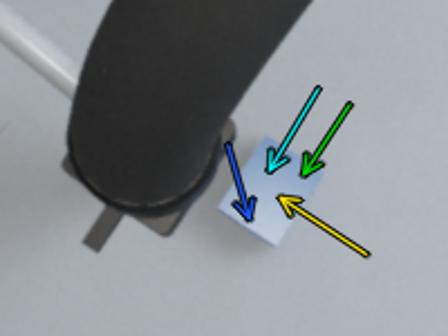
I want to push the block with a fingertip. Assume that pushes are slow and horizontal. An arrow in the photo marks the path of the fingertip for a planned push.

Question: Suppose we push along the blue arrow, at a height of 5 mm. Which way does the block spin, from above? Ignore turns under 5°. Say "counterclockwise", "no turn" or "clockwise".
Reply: counterclockwise
